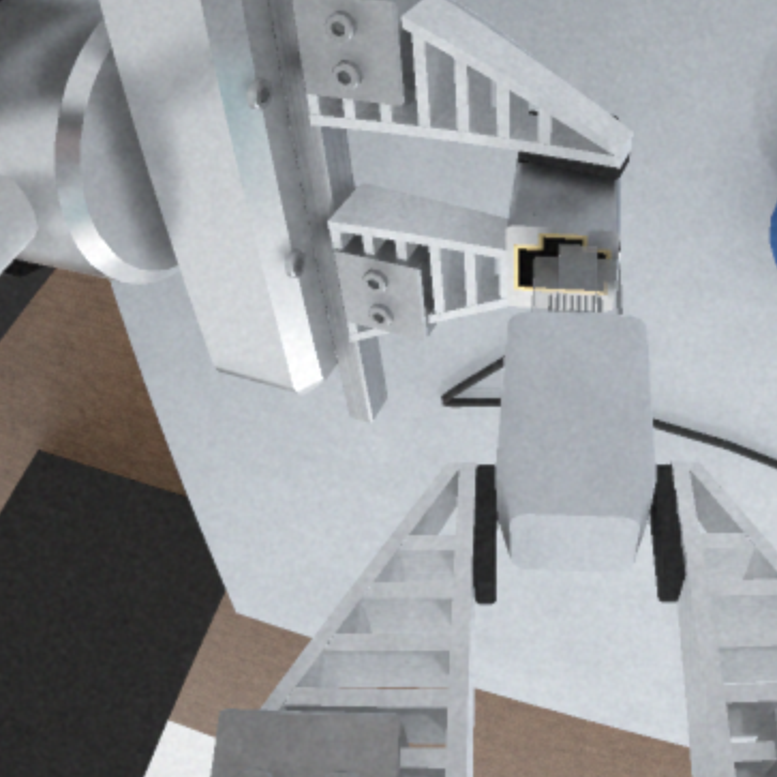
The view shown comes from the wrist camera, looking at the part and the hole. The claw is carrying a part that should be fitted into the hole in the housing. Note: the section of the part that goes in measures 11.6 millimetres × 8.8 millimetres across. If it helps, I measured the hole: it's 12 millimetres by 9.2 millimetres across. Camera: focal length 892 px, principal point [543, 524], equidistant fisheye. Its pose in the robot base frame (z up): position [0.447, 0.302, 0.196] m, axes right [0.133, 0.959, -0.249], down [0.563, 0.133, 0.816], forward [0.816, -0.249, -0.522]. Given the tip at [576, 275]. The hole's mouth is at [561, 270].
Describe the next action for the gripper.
Move the part 2.1 mm left and 0.5 mm toward the camera. Then push it straight in.
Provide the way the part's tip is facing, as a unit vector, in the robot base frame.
[0.00, -0.22, -0.98]
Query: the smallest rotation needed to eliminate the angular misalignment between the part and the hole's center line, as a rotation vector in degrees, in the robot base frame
[2, 0, 0]
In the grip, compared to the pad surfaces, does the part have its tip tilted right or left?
Right
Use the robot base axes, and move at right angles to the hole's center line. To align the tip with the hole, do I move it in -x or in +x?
-x
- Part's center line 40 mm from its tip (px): [574, 511]
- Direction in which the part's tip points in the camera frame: [0.03, -0.83, 0.56]
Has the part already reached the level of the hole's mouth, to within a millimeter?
Yes
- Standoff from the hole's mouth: 0.3 mm
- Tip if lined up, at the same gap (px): [561, 271]
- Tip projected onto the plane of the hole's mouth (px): [576, 273]
